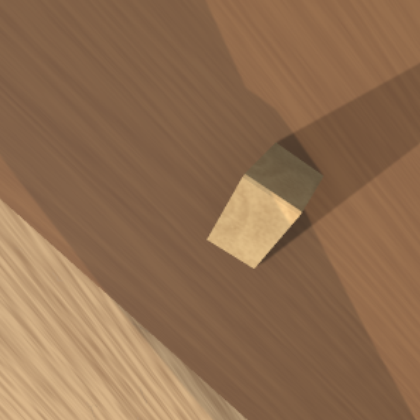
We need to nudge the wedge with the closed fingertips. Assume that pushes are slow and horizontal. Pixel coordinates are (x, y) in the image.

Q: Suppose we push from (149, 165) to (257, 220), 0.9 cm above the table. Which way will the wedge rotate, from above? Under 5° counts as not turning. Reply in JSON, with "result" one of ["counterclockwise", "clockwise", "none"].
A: {"result": "counterclockwise"}

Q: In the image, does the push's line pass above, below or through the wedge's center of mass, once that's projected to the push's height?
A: Below it

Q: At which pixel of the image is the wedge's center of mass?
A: (266, 205)
